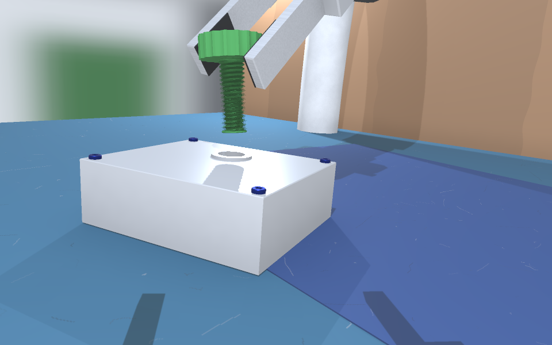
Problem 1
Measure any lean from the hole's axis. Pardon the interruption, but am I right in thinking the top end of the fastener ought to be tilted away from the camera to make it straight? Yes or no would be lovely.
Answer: No
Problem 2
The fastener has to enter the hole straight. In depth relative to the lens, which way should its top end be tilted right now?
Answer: Toward the lens
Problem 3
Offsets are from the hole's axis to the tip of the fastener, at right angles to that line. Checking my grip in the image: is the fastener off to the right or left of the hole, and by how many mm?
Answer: Right, 1.1 mm
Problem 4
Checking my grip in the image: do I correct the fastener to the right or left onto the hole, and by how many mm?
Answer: Left, 1.1 mm
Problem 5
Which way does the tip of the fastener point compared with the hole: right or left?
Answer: Right
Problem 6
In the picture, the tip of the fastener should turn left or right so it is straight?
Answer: left
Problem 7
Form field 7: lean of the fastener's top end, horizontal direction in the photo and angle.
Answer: Left, 5°
